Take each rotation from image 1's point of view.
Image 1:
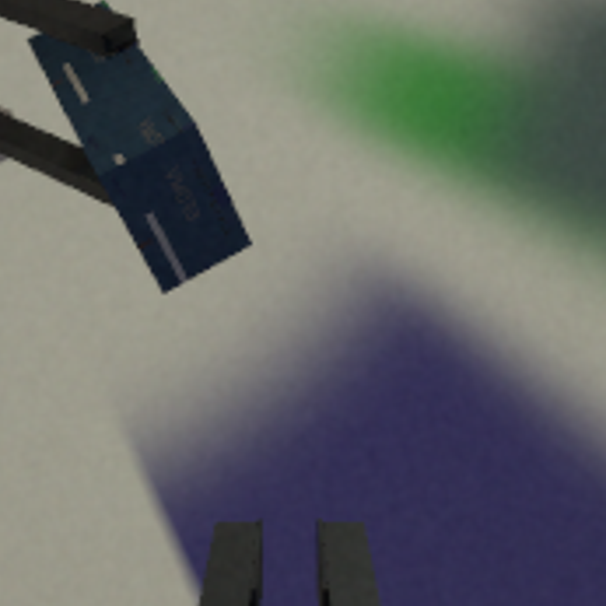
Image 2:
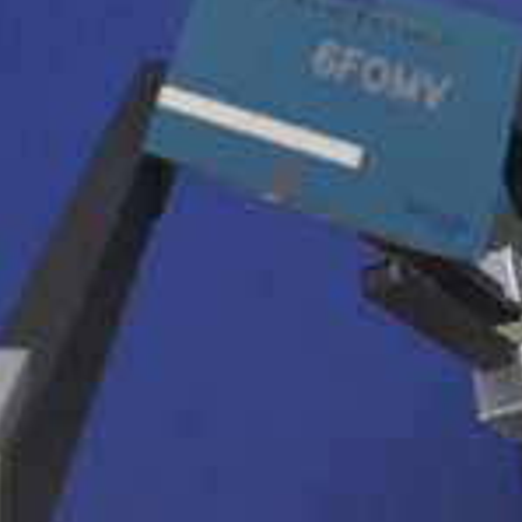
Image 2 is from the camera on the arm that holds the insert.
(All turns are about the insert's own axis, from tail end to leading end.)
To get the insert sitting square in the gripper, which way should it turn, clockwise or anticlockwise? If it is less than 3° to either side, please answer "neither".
Clockwise
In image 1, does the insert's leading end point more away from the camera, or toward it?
Toward
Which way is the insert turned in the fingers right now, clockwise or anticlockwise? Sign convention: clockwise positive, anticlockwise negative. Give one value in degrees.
-16
